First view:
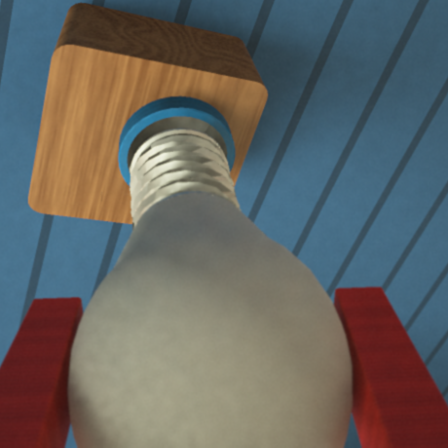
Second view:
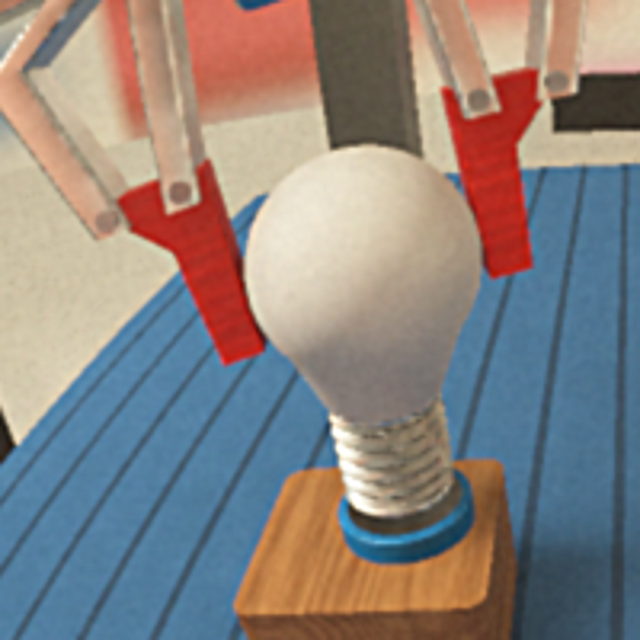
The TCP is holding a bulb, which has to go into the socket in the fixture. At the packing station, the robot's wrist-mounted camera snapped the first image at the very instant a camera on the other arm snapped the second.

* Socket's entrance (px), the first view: (177, 159)
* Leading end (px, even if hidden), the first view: (178, 165)
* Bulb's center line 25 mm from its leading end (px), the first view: (189, 234)
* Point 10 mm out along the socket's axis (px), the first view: (180, 182)
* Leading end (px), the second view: (400, 484)
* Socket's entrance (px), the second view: (404, 498)
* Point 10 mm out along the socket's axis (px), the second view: (396, 463)
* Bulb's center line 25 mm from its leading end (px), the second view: (384, 393)
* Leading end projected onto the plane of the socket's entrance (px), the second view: (403, 497)
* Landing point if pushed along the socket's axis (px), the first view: (177, 157)
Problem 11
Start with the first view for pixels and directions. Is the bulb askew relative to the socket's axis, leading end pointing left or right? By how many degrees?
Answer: 1 deg left
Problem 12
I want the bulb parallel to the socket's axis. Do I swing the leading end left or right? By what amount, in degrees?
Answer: 1 deg right
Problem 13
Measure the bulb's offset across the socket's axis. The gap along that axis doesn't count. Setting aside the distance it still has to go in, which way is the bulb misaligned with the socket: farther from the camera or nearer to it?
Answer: Nearer
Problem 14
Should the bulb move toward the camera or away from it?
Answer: away
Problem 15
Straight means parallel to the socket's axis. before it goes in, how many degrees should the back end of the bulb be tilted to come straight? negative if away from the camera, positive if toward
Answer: +2°
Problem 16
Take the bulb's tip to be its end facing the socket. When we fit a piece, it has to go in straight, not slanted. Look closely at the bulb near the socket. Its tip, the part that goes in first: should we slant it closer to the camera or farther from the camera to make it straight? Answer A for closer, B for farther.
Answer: B
